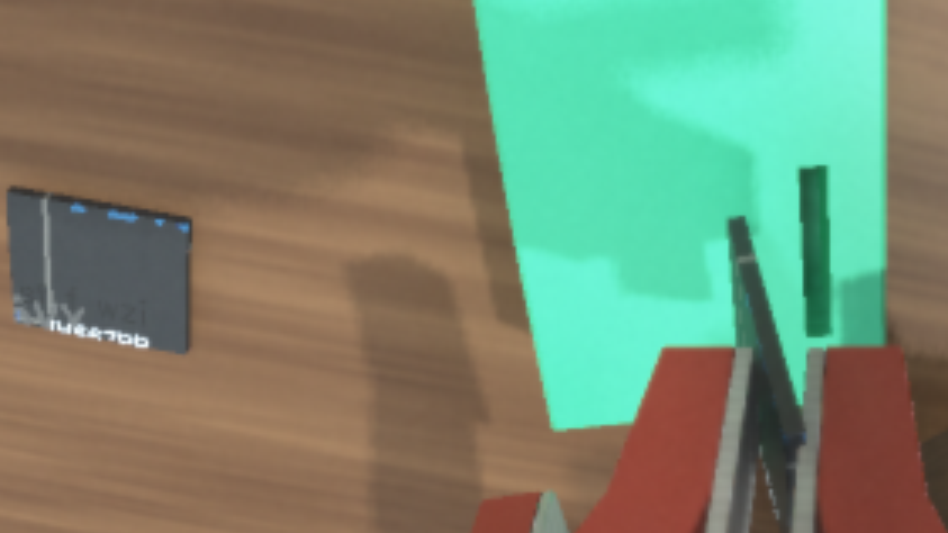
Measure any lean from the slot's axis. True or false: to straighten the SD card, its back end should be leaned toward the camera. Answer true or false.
true
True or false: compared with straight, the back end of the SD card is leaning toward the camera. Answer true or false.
false
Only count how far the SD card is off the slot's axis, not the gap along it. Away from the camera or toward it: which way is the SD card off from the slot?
toward
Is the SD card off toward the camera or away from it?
toward
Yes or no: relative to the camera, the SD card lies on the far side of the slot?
No
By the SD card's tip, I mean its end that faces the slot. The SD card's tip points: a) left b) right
a
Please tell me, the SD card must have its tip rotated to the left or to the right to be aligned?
To the right.
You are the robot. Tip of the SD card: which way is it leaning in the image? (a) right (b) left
b
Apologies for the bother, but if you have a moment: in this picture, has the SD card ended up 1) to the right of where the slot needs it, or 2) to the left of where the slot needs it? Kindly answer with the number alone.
2
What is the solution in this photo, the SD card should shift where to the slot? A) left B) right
B
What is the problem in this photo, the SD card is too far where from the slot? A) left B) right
A
